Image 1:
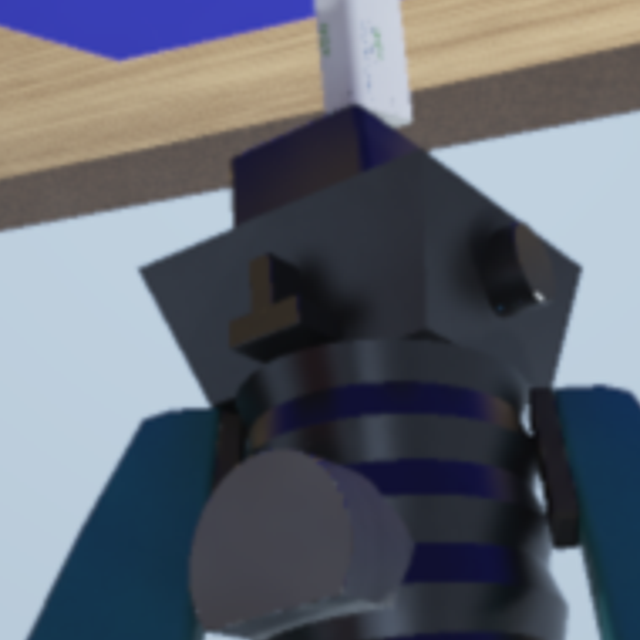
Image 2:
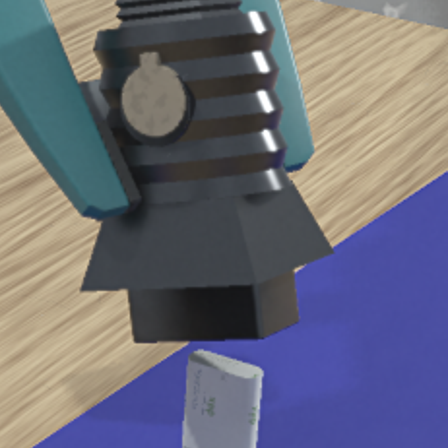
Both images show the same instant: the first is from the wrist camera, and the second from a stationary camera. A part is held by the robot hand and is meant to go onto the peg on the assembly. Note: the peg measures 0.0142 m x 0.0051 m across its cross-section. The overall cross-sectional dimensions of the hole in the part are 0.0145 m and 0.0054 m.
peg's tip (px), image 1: [369, 117]
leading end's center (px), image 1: [358, 175]
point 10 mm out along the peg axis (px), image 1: [378, 208]
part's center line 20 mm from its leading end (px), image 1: [380, 352]
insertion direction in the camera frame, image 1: [-0.10, -0.95, 0.28]
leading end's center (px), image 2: [216, 332]
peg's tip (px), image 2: [225, 364]
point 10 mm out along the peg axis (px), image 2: [229, 314]
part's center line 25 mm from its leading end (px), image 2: [200, 192]
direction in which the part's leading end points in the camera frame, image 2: [0.11, 0.98, 0.16]
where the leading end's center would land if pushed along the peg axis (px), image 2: [214, 364]
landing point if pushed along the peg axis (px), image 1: [353, 118]

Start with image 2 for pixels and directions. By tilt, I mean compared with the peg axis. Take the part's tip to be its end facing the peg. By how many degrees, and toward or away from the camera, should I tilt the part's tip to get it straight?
18 degrees, away from the camera.

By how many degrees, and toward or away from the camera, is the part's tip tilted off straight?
18 degrees, toward the camera.

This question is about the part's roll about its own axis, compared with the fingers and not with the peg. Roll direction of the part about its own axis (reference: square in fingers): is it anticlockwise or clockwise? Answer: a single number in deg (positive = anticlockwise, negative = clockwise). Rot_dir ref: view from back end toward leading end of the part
+31

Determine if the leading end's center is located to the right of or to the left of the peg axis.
left

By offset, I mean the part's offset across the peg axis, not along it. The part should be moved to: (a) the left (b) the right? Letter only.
b

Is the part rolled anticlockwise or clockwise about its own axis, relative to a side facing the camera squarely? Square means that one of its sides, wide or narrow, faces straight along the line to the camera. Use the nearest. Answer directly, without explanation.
clockwise

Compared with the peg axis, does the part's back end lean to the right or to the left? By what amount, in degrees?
left, 11 degrees

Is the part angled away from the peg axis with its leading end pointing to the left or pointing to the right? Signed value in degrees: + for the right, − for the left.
+11
